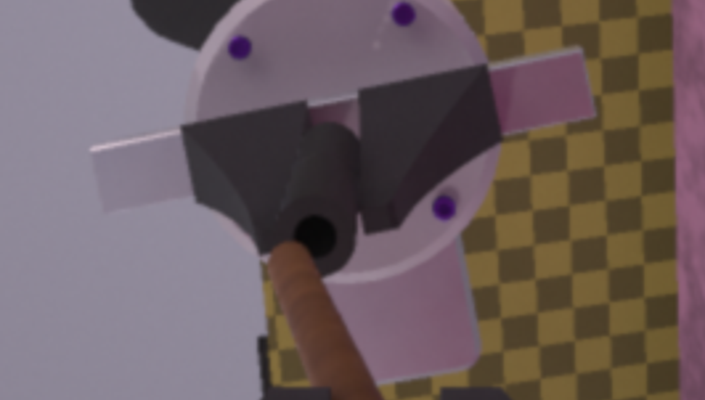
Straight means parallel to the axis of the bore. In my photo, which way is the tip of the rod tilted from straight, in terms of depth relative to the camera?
Away from the camera

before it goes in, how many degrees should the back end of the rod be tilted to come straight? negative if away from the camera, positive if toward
-3°

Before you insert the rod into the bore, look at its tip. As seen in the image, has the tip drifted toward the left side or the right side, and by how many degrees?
The left side, 12 degrees

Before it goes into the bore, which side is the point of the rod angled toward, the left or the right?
It's angled toward the left.

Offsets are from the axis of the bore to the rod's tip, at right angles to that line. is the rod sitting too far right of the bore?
no
